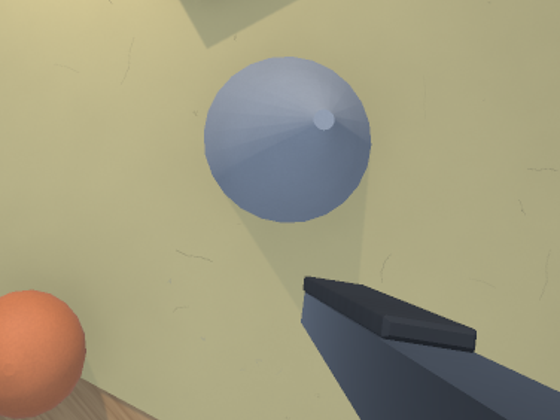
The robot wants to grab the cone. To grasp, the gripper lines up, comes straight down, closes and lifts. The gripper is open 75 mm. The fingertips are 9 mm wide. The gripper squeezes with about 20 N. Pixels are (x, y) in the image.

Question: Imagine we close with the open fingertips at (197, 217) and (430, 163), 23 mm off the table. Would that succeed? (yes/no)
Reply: no
